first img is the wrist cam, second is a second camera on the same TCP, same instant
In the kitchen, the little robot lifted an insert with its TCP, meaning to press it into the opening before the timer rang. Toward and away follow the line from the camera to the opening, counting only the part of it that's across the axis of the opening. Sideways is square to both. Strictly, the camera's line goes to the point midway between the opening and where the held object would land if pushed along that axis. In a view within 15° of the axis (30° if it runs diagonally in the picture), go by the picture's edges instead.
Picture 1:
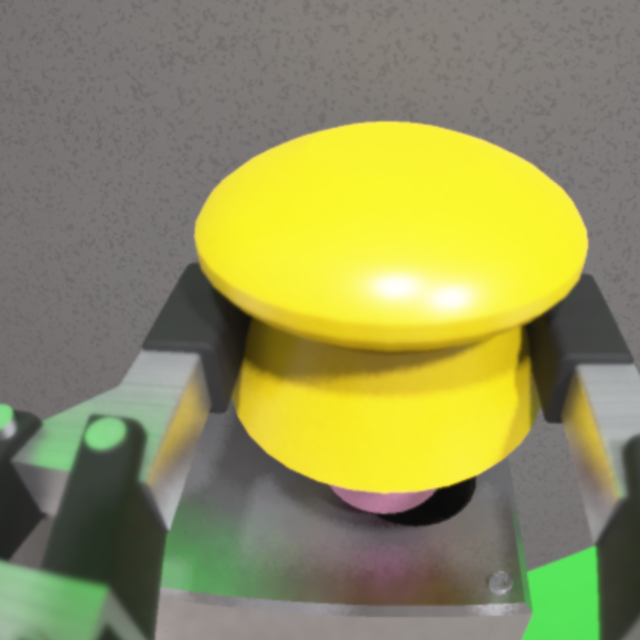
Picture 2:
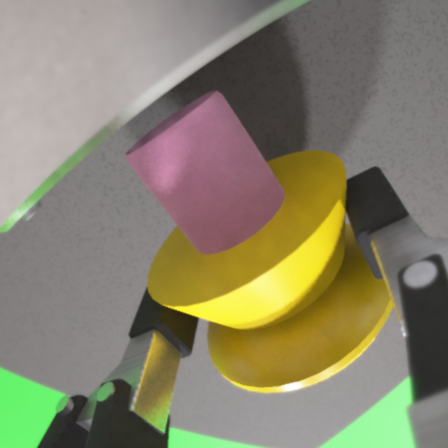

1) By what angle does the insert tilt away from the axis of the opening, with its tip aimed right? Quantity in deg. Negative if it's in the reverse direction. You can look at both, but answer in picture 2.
2

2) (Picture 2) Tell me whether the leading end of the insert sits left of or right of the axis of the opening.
Right

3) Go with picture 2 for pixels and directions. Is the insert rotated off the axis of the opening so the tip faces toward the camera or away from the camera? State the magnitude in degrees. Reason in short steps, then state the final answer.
Tip at (169, 121)
50 mm back along its center line: (291, 291)
If it were straight, that would be at (296, 284)
The difference has a component of 2.5 px toward the camera
At about 2.41 px/mm, that's 2.5 / 2.41 = 1.0 mm
Its tail end leans asin(1.0 / 50) = 1° that way, so its tip points away from the camera
Answer: Away, 1°

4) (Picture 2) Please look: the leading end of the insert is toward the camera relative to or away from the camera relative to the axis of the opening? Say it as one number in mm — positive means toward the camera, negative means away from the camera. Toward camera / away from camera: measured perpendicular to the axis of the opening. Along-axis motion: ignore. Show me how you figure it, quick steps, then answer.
Picture 2: tip at (169, 121), opening at (132, 111)
Picture 1: tip at (384, 467), opening at (414, 477)
Let g be the gap along the axis, d the offset away from picture 2's camera, and s the offset to the right in picture 2
s ≈ 4.6 mm
In picture 2 it looks 6.3 mm out along the axis: 1.0 g - 0.02 d = 6.3
In picture 1 it looks 1.7 mm out along the axis: 0.65 g + 0.72 d + 0.25 s = 1.7
Solving: g = 6.2 mm, d = -4.8 mm
Answer: 4.8
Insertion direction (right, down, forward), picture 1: [0.03, 0.85, 0.53]
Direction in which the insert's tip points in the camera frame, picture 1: [0.00, 0.83, 0.56]
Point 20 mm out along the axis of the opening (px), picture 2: (189, 181)
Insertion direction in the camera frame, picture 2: [-0.55, -0.69, -0.48]
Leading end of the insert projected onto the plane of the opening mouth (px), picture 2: (150, 97)
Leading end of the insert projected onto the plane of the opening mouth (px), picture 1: (384, 487)

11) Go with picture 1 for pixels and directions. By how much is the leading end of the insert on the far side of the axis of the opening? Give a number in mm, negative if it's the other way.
-2.8

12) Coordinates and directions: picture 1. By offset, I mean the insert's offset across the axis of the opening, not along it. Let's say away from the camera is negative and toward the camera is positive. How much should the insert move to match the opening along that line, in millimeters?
-2.8 mm
